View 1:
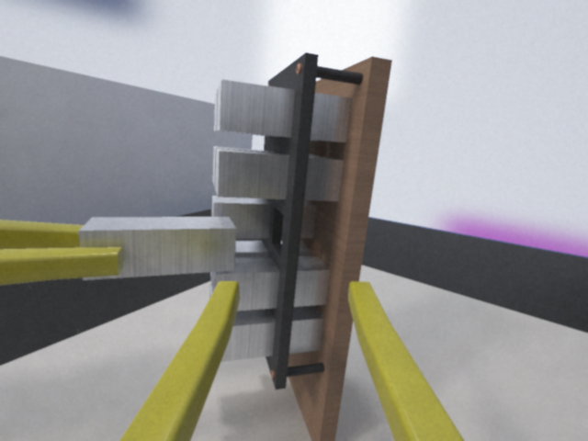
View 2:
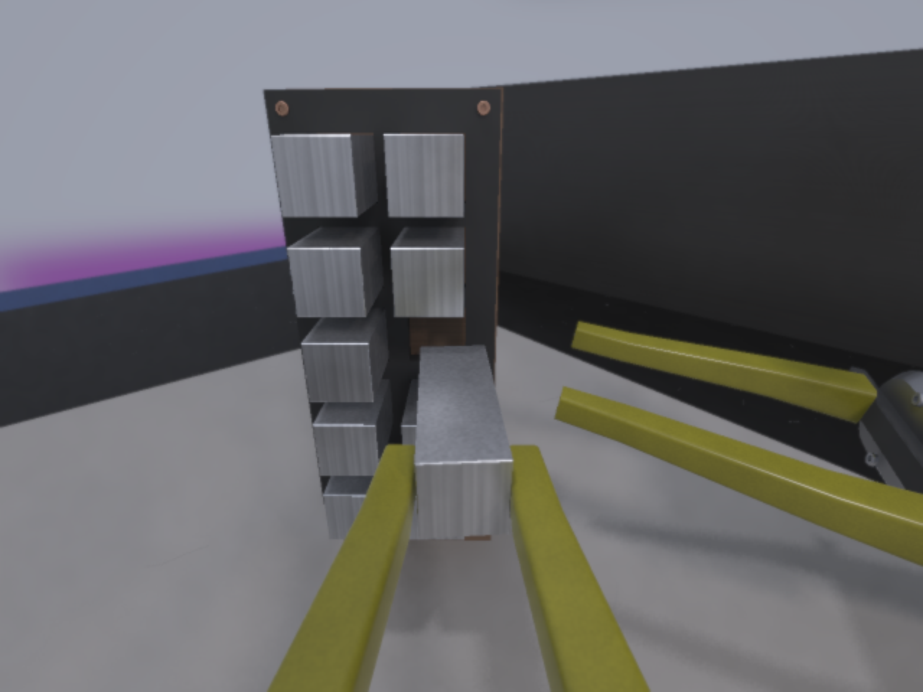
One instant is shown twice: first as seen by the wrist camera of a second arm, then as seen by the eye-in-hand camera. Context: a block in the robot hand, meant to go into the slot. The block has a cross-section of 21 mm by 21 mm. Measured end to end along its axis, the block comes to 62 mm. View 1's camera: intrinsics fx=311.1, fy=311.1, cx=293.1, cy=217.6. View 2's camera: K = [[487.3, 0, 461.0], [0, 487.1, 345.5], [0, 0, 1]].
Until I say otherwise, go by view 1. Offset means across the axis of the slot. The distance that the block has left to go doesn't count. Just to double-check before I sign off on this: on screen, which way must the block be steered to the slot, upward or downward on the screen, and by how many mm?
Upward, 6.0 mm
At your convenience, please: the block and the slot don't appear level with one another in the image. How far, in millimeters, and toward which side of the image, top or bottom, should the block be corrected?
Toward the top, 6.0 mm
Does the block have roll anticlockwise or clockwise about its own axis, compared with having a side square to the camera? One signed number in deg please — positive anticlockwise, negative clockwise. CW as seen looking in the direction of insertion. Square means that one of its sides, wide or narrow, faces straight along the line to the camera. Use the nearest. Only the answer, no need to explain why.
-19
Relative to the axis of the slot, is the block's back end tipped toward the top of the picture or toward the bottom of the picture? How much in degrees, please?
1 deg down
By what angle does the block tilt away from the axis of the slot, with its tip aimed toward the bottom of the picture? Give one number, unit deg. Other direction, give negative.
-1
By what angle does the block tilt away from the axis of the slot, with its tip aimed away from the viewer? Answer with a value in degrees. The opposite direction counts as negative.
3
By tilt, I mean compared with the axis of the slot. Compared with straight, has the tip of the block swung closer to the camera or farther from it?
farther
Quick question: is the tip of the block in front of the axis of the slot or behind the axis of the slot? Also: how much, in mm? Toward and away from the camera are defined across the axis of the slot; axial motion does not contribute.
5.2 mm in front
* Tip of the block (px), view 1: (231, 242)
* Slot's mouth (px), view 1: (277, 230)
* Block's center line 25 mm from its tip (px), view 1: (178, 244)
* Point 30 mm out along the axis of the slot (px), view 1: (220, 230)
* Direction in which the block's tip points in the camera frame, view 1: [0.94, 0.00, 0.35]
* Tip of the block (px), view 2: (453, 374)
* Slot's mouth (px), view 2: (436, 335)
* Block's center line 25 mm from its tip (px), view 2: (456, 413)
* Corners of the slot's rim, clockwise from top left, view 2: (406, 308), (465, 308), (465, 361), (409, 361)
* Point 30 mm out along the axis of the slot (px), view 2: (431, 370)
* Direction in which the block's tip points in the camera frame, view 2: [-0.05, -0.40, 0.91]
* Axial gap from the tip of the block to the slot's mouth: 24.8 mm
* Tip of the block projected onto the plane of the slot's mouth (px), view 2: (454, 345)
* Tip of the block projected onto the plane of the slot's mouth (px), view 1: (279, 242)
